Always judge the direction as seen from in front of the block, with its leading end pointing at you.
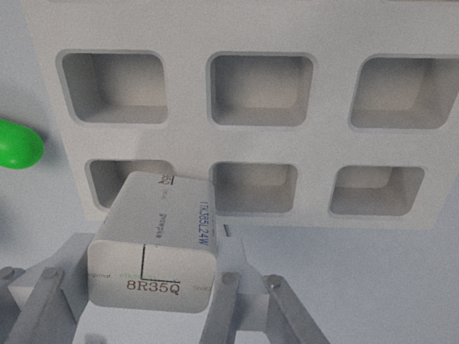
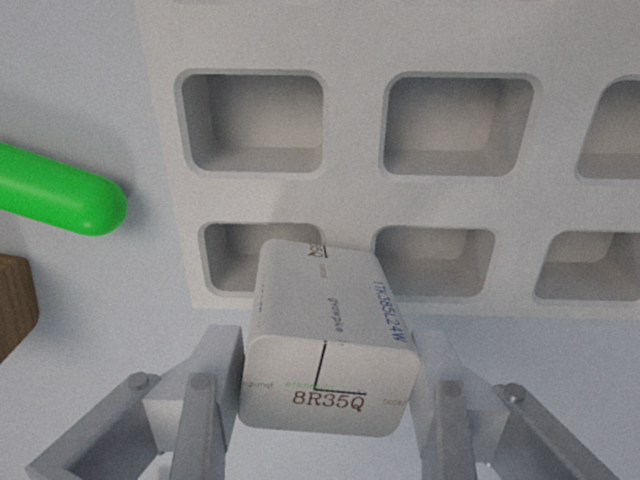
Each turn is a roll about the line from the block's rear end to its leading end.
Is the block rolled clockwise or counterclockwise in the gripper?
Counterclockwise
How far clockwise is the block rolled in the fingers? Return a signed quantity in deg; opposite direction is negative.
-10
